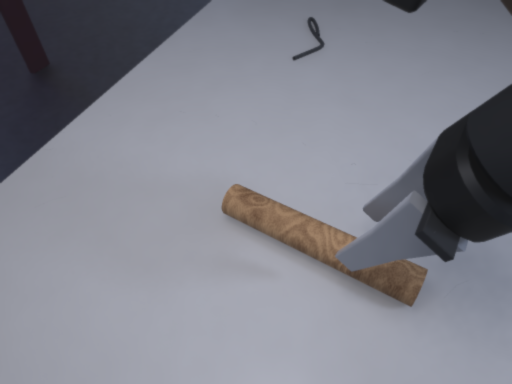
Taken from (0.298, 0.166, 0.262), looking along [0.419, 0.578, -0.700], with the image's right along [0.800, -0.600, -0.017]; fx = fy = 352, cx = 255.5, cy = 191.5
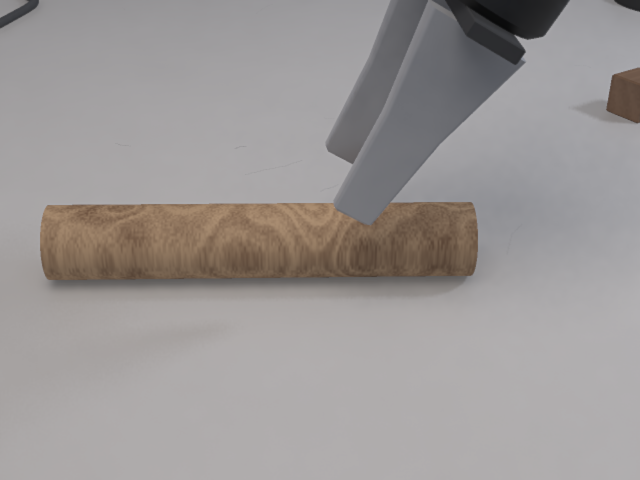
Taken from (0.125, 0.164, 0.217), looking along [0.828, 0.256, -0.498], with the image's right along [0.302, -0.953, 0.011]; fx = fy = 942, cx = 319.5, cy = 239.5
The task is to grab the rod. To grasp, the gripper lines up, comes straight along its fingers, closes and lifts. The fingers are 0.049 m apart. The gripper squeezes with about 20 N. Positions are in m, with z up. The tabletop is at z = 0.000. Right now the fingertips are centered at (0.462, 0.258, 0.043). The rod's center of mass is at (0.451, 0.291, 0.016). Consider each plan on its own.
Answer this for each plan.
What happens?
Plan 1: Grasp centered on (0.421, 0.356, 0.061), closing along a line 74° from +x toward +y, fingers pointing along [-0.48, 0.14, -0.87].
The fingers miss it, and close on air.
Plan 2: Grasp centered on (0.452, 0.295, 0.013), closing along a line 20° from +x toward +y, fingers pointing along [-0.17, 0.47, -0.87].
It's held firmly, and lifts cleanly.
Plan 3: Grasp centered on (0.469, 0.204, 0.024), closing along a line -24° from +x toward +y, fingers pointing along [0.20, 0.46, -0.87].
It slips out as the fingers close.
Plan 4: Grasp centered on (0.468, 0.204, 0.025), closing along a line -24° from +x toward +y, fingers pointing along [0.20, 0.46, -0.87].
It slips out as the fingers close.
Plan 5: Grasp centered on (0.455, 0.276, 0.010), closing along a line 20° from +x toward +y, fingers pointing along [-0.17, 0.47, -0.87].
It's held firmly, and lifts cleanly.
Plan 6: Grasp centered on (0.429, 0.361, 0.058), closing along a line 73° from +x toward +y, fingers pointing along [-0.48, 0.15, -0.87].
The fingers miss it, and close on air.
